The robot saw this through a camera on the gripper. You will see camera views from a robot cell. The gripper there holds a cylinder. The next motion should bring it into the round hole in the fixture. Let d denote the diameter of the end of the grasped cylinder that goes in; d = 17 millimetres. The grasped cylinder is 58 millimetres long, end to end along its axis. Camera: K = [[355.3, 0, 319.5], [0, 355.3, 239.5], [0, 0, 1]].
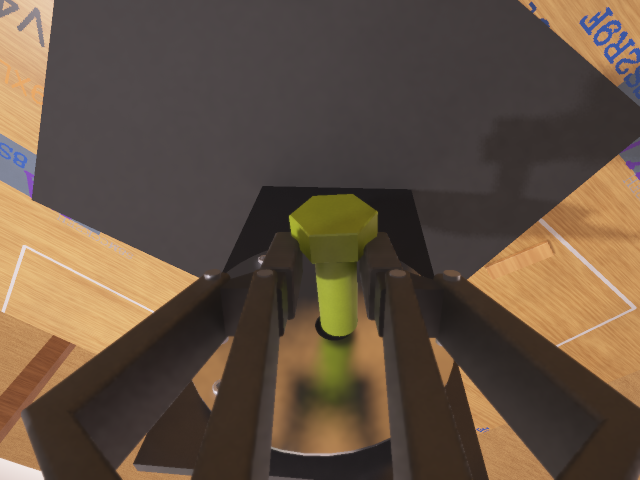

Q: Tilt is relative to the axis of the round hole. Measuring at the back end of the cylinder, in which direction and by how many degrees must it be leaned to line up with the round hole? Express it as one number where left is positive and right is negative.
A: -3°
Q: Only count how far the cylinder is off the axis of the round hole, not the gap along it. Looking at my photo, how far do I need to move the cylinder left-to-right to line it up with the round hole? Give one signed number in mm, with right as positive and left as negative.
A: -2.4 mm
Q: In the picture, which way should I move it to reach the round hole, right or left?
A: left
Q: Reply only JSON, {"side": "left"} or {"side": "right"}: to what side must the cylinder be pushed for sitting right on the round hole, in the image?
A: {"side": "left"}
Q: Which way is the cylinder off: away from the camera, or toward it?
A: toward
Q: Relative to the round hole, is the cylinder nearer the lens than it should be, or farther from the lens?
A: Nearer
